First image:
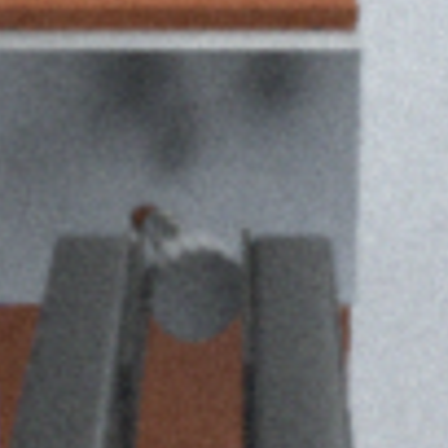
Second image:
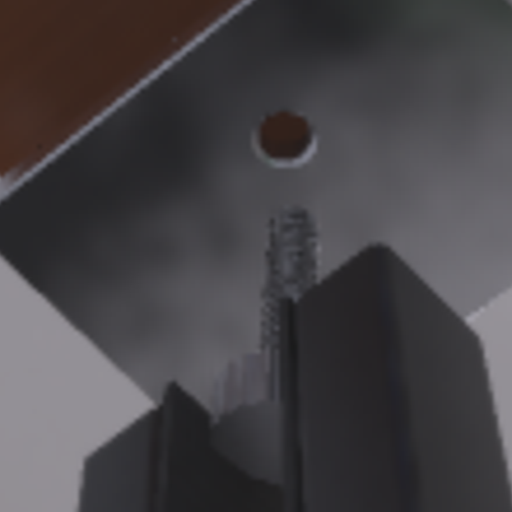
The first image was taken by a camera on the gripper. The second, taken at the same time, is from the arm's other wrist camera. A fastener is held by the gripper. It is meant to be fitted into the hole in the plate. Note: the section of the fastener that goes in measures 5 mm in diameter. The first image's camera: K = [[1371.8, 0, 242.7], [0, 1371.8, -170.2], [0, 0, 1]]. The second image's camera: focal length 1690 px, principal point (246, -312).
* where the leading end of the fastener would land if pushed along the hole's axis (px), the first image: (164, 198)
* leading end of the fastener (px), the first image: (162, 224)
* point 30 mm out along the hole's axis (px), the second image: (293, 342)
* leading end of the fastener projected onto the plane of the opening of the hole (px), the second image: (293, 182)
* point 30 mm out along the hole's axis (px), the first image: (130, 364)
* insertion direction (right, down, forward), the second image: [0.00, -0.28, 0.96]
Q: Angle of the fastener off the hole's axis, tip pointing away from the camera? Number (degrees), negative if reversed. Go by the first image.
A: 12
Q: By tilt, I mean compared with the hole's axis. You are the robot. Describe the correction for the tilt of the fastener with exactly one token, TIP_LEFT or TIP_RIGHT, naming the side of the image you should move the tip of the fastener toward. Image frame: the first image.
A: TIP_RIGHT
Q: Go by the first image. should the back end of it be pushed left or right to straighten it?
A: left
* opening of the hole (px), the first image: (147, 223)
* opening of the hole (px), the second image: (284, 139)
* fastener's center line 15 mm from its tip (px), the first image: (186, 270)
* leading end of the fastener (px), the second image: (294, 222)
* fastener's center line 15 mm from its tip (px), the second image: (286, 365)
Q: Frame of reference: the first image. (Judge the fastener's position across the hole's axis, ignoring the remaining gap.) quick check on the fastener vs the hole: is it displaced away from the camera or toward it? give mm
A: toward the camera, 4.4 mm
